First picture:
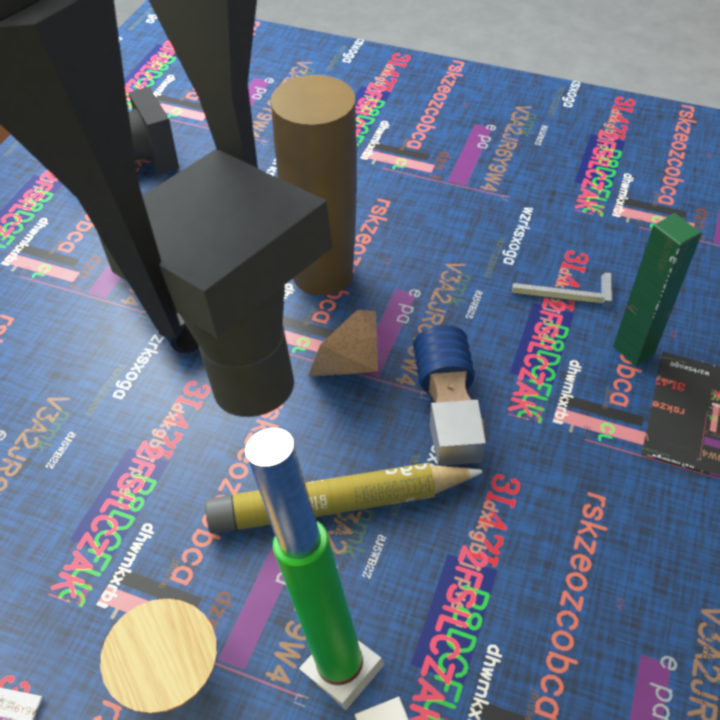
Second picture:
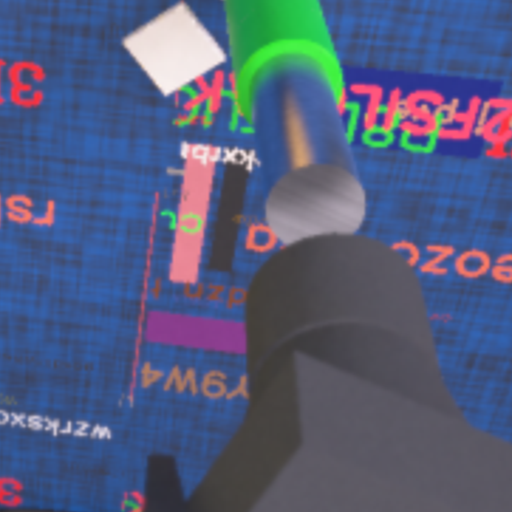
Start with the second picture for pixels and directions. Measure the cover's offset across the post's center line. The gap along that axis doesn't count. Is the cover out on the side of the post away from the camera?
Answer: Yes

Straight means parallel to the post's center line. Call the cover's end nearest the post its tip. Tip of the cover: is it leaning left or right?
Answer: Right.

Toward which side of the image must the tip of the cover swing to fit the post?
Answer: Left

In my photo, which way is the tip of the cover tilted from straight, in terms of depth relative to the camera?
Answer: Toward the camera

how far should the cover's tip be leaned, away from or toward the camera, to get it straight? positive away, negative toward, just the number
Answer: +3°
